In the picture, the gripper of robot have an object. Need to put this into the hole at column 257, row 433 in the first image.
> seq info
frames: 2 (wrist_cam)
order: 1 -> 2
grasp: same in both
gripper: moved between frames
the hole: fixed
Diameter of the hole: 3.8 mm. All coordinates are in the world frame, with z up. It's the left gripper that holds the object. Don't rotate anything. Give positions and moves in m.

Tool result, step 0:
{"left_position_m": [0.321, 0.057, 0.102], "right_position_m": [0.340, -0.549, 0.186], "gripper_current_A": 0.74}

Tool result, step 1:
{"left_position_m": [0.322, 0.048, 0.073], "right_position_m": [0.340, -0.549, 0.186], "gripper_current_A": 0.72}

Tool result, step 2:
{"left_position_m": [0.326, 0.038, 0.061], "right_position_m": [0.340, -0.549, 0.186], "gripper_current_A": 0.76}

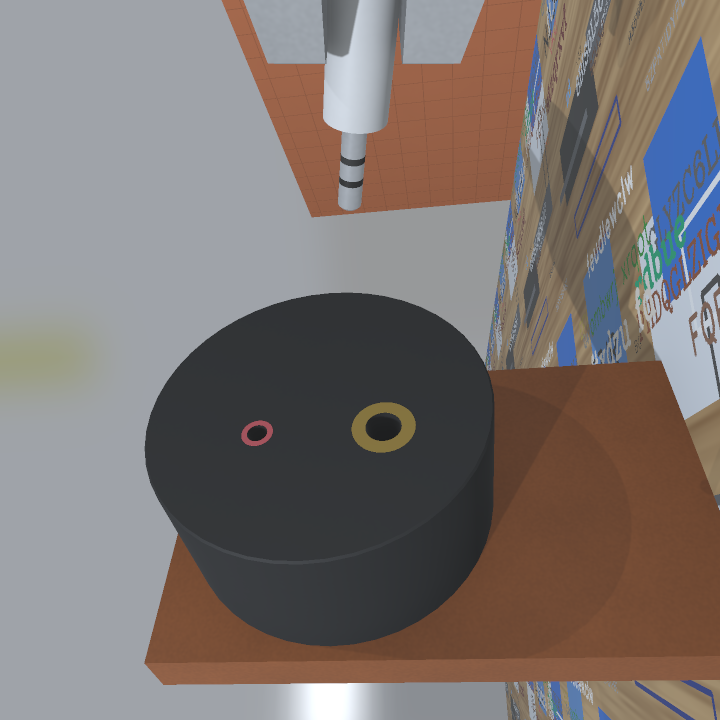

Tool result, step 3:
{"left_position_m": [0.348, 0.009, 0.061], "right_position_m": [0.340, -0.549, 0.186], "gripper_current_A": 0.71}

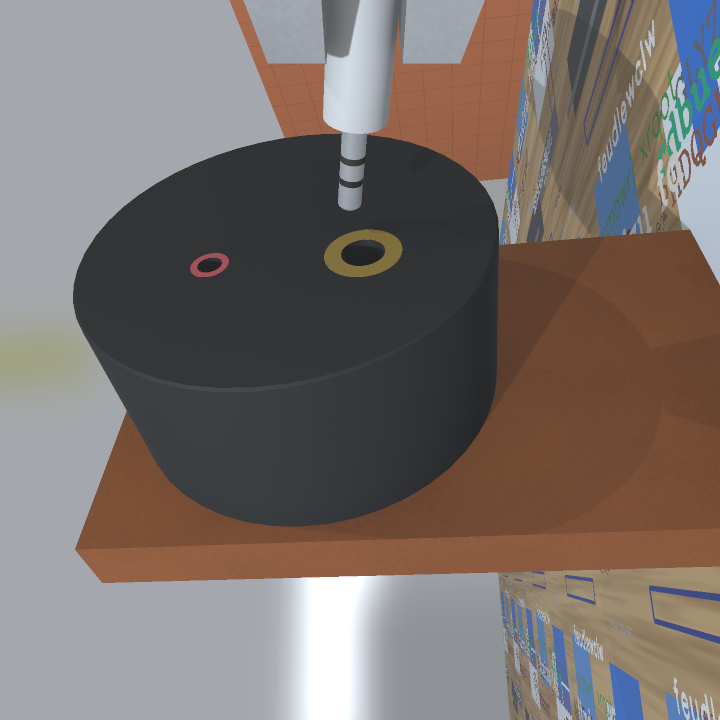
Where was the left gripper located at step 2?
[0.326, 0.038, 0.061]

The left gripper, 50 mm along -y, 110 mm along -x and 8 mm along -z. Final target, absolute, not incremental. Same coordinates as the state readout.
[0.238, -0.041, 0.053]
